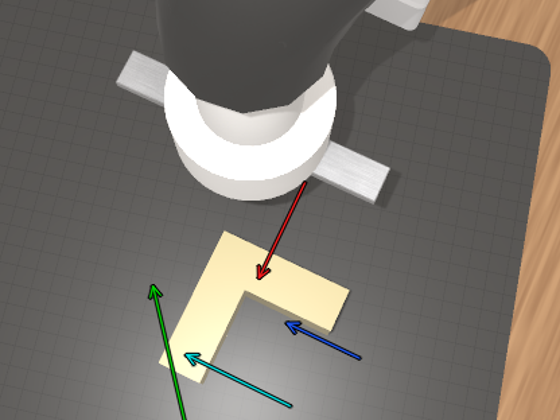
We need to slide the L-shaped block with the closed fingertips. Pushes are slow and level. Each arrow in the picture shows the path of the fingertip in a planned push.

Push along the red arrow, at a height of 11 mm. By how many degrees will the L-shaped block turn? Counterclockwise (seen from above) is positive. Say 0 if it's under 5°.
0
